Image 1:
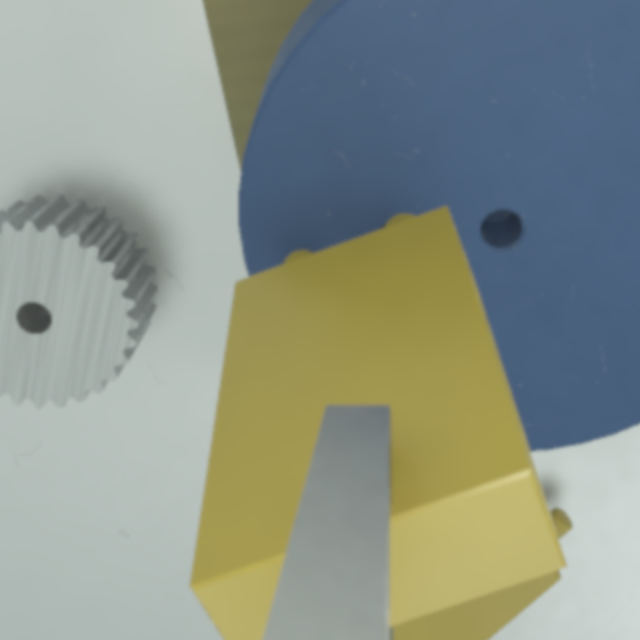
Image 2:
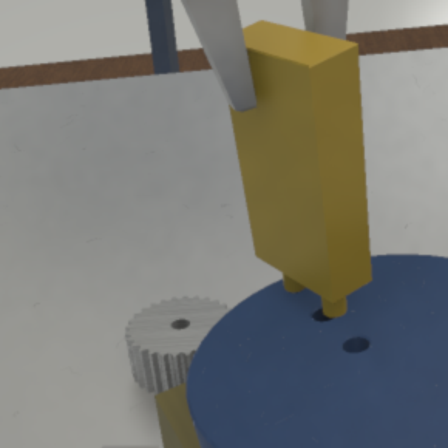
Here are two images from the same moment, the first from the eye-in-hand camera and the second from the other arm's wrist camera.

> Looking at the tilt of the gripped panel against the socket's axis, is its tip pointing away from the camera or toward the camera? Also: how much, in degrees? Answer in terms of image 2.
Away, 3 degrees
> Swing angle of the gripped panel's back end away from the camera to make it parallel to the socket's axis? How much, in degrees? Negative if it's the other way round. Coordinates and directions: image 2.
+3
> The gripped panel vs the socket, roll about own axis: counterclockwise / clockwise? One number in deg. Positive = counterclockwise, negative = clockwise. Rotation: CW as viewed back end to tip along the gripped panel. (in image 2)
+12
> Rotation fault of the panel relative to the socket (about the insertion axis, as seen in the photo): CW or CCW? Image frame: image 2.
CCW
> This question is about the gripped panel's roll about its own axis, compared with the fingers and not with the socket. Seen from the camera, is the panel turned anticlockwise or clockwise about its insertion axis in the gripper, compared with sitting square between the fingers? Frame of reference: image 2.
Anticlockwise
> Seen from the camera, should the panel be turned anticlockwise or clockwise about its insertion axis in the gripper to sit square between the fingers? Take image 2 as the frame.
Clockwise
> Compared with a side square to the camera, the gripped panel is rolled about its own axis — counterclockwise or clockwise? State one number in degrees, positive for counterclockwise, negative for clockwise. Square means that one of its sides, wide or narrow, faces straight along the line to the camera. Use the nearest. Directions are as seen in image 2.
+35
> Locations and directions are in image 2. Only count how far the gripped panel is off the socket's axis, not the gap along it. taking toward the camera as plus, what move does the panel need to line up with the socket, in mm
+16.6 mm
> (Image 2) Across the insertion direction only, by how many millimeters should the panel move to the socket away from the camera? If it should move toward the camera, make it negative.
-16.6 mm
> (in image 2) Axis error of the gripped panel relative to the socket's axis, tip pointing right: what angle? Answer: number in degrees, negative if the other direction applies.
-2
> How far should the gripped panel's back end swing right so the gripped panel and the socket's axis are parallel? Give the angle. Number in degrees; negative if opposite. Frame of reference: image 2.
-2
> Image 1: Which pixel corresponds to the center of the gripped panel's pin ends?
[353, 248]
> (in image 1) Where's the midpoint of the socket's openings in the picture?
[448, 237]
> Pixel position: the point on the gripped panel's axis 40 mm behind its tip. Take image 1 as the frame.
[364, 370]
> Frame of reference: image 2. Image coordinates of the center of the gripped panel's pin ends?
[314, 299]
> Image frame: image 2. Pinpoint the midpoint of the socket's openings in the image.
[339, 327]
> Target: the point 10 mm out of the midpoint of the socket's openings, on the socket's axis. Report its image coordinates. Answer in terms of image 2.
[335, 300]
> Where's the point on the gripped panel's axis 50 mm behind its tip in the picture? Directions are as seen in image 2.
[297, 153]
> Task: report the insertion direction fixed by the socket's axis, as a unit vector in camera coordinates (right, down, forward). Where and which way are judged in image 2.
[0.24, 0.74, 0.63]
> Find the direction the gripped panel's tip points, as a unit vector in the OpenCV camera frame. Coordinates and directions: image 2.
[0.21, 0.71, 0.67]
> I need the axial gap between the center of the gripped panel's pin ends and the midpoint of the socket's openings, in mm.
0.9 mm
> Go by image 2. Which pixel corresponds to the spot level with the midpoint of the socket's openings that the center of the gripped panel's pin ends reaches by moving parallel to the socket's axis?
[315, 301]
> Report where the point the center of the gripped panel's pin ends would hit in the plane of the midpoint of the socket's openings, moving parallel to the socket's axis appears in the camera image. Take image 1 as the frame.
[353, 246]
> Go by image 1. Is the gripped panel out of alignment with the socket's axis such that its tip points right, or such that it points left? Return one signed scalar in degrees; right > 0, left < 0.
-3
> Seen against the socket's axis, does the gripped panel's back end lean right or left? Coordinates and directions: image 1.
Right
